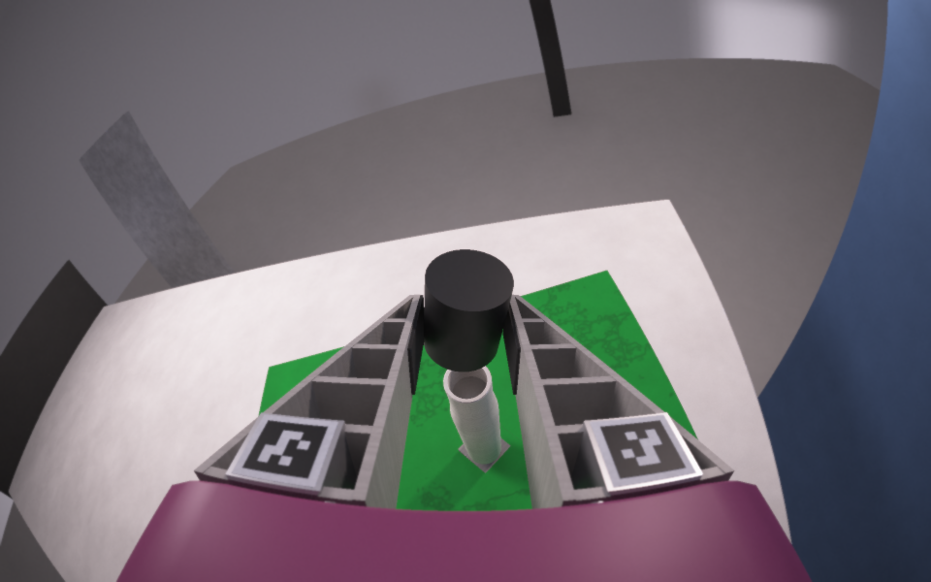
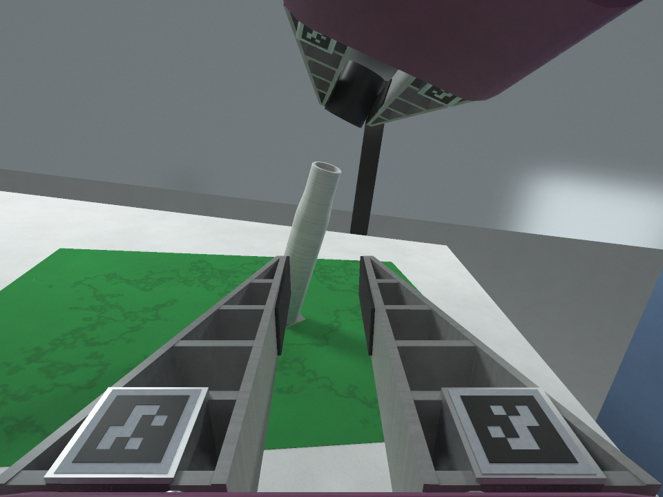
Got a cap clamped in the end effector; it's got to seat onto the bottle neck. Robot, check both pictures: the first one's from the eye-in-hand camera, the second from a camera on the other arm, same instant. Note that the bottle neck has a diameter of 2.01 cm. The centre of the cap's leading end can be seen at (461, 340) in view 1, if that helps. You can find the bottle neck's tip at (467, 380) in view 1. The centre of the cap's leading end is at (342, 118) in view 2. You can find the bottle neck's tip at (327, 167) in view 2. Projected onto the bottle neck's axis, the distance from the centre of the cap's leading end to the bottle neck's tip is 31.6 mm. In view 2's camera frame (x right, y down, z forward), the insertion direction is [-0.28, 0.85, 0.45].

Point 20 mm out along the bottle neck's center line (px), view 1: (462, 359)
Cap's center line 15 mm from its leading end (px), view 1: (465, 312)
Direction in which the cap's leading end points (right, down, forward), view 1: [-0.09, 0.71, 0.70]
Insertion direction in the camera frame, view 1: [0.10, 0.59, 0.80]
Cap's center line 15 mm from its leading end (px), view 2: (354, 95)
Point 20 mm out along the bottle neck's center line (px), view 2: (335, 137)
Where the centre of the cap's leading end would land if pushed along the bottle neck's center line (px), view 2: (328, 166)
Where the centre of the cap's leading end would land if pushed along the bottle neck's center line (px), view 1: (469, 377)
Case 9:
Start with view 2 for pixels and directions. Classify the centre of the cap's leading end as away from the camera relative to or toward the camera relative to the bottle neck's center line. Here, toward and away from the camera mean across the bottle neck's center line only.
Away
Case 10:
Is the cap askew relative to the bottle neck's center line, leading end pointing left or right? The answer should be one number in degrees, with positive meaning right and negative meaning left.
-10.2
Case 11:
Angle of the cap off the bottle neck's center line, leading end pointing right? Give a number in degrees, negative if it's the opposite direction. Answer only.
-10.2
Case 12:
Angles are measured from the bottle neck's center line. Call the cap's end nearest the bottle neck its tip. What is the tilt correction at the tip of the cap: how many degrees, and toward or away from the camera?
9.6° away from the camera
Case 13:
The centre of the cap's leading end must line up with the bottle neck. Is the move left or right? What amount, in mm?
Left, 0.8 mm
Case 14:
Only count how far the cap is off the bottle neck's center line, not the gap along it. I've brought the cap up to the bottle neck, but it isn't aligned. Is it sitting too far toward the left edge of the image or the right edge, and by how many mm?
The right edge, 0.8 mm
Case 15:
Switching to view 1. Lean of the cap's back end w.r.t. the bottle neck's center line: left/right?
Right
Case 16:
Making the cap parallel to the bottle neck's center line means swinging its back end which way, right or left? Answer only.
Left
